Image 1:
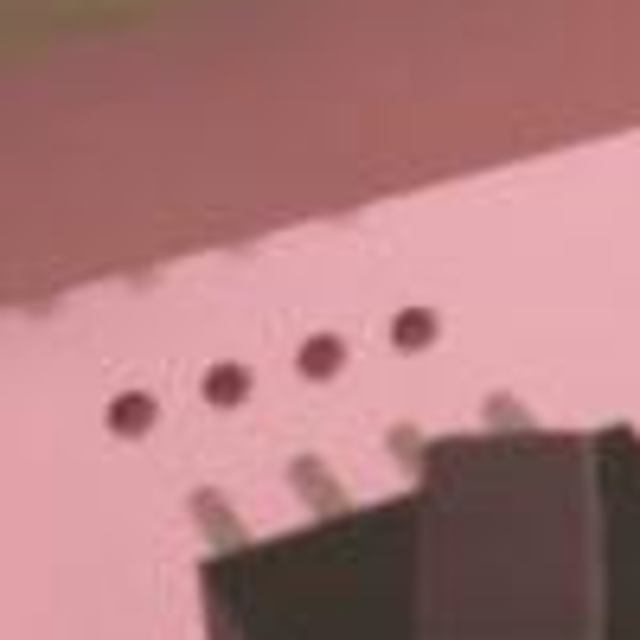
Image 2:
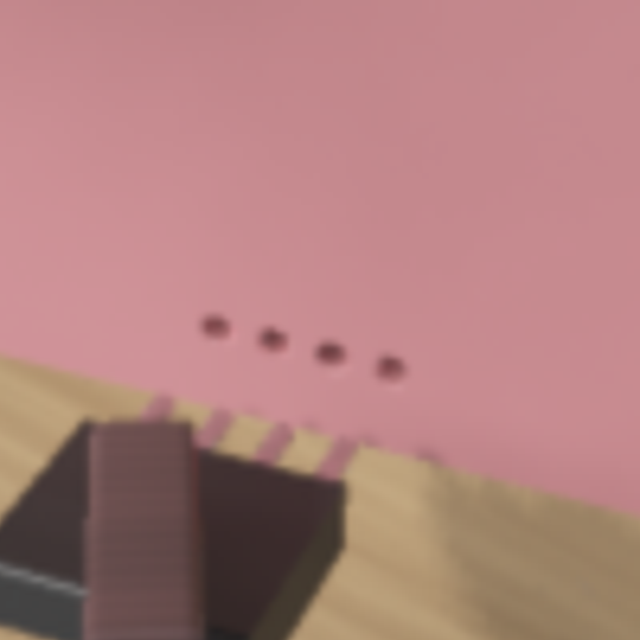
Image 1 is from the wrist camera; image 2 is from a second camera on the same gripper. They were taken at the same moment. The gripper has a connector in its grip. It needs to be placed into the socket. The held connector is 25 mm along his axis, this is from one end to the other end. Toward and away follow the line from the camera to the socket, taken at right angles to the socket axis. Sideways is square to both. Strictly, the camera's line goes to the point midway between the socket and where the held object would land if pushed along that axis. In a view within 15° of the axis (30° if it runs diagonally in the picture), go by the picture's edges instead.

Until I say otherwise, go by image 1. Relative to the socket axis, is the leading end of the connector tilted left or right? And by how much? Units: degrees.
0°
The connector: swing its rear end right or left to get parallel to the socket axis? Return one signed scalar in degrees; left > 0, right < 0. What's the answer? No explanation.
0
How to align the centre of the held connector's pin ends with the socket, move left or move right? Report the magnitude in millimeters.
left, 0.7 mm
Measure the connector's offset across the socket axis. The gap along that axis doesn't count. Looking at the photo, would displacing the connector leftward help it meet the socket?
Yes
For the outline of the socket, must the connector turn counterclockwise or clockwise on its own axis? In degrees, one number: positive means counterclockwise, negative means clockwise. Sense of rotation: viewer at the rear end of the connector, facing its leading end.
-1
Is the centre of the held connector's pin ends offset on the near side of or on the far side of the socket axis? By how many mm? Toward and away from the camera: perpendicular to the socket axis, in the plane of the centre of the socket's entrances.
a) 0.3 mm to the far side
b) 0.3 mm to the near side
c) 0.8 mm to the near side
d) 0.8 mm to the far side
c
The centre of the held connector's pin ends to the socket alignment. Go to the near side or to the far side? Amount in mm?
far side, 0.8 mm
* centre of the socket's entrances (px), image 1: (273, 372)
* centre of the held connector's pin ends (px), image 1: (353, 454)
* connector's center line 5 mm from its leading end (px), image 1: (396, 510)
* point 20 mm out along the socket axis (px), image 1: (441, 595)
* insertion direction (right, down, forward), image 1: [-0.42, -0.51, 0.75]
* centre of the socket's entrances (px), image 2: (302, 350)
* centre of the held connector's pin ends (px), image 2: (253, 424)
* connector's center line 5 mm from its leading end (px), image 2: (227, 461)
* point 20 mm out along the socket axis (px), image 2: (200, 494)
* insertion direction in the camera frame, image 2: [0.45, -0.55, 0.71]
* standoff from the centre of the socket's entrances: 9.5 mm
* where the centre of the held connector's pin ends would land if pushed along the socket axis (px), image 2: (299, 359)
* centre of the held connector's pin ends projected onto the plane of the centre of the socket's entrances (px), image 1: (277, 354)
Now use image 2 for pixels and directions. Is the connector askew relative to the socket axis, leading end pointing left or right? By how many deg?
0°
